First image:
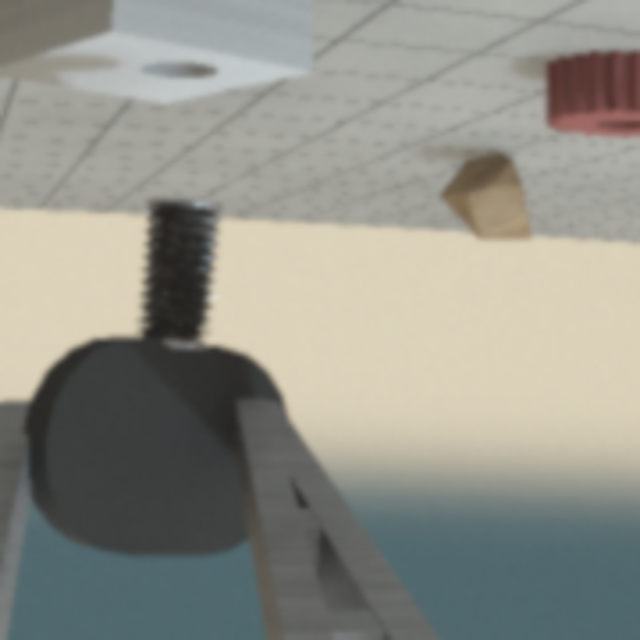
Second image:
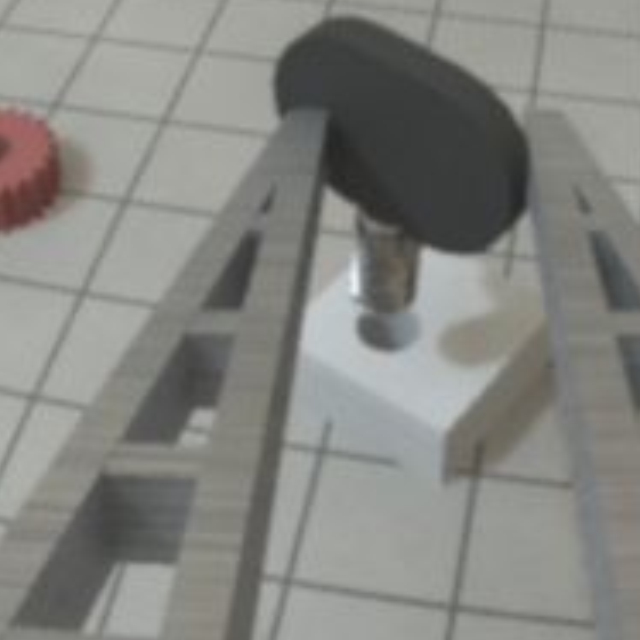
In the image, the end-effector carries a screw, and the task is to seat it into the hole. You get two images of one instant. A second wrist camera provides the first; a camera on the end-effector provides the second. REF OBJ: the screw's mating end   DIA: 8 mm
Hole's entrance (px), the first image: (179, 70)
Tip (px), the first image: (185, 202)
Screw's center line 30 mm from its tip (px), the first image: (157, 498)
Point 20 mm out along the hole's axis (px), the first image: (174, 252)
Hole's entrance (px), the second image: (388, 327)
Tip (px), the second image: (382, 293)
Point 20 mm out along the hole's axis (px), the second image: (390, 215)
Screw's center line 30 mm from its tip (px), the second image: (403, 97)
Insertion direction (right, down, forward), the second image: [-0.03, 0.81, 0.58]
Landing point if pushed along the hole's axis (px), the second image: (381, 377)
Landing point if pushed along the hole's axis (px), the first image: (189, 53)

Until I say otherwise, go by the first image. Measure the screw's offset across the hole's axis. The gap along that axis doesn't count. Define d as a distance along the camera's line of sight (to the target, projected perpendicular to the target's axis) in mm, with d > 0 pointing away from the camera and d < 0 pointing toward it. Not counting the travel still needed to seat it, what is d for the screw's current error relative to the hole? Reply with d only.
-8.4

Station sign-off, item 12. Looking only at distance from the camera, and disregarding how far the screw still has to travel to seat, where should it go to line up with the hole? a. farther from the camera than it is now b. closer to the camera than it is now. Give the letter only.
a

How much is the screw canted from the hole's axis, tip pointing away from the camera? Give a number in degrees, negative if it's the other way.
1.9

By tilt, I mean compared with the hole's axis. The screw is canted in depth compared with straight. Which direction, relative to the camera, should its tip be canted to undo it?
Toward the camera

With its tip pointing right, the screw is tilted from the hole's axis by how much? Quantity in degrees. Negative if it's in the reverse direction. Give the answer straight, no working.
3.5

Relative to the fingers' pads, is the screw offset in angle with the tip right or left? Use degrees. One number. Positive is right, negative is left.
5.4
